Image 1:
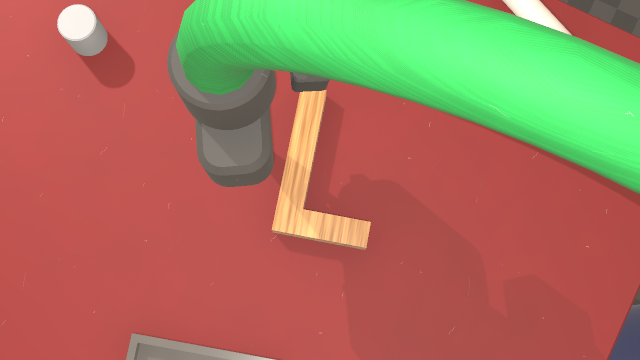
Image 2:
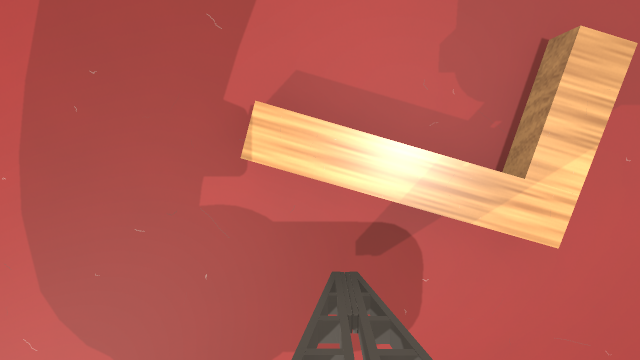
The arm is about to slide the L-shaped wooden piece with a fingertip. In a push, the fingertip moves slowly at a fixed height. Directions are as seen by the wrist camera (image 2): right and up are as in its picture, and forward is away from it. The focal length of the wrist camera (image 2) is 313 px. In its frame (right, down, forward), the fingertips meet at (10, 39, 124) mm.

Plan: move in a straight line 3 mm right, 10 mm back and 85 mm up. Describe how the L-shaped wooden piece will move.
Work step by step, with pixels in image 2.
The push goes from (344, 279) to (354, 56).
In image 2, it goes mostly up.
The center of mass is at (453, 156).
The push's line passes left of the center of mass.
Pushing up, left of the center of mass, turns it clockwise.
Answer: It slides, and turns clockwise by about 35° (seen from above).
